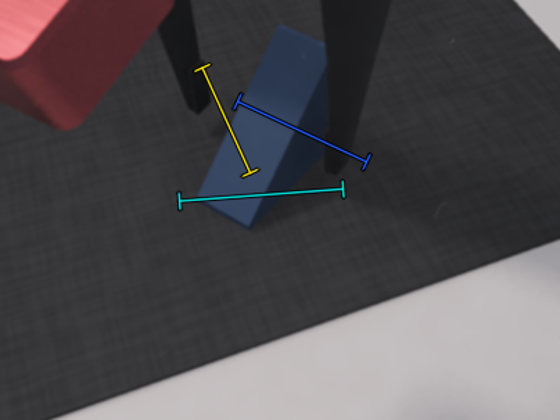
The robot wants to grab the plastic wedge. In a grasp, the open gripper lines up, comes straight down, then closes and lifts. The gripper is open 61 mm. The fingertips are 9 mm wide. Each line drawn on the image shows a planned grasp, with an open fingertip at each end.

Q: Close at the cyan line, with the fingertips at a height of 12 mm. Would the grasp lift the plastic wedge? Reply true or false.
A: false
